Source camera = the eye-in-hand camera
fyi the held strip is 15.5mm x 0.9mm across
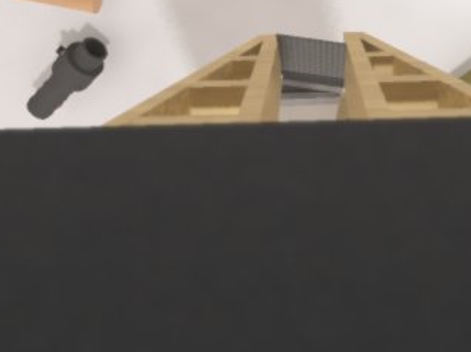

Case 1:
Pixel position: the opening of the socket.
(299, 88)
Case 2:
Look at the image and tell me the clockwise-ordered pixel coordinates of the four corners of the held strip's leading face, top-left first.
(283, 81), (343, 90), (343, 93), (282, 84)
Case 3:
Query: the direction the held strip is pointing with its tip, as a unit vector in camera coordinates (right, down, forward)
[0.03, 0.39, 0.92]
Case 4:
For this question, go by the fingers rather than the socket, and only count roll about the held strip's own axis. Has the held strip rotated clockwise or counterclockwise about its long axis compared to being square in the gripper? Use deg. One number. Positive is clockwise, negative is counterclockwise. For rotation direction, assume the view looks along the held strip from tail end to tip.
11
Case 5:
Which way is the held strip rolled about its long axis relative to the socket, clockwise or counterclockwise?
clockwise
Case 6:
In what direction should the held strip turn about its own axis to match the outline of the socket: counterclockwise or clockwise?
counterclockwise
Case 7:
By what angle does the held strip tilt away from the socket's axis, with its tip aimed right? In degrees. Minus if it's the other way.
-1
